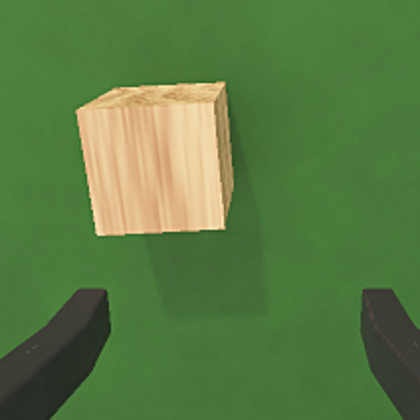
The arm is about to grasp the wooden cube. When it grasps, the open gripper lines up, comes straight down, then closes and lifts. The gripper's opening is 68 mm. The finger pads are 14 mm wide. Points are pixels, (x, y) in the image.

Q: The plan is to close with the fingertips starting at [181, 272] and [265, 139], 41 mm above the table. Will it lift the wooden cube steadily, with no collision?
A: No.
